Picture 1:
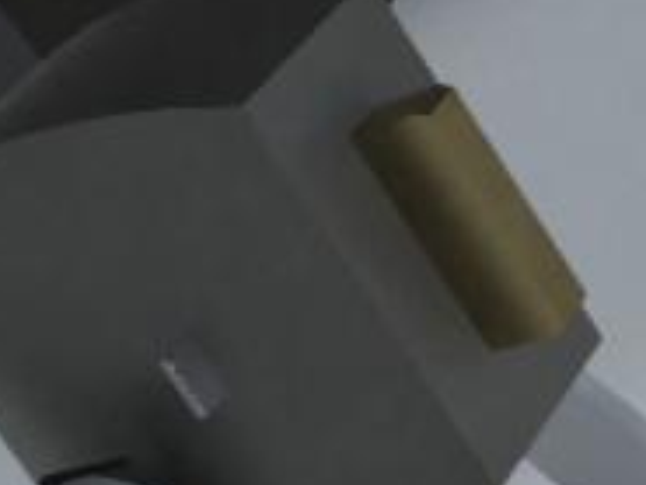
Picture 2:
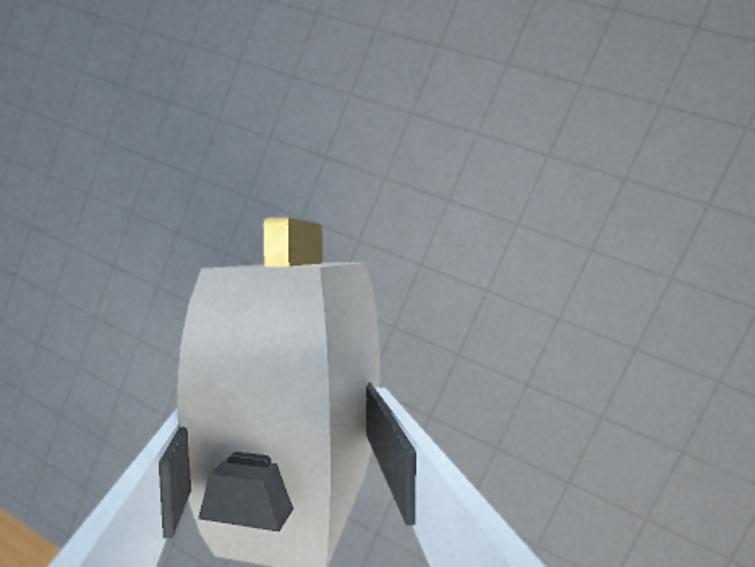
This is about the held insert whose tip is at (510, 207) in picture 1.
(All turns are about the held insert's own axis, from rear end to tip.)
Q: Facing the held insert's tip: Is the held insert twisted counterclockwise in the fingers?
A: no
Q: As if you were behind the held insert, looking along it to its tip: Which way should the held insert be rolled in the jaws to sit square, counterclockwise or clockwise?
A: clockwise
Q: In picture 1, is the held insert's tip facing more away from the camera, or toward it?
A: toward
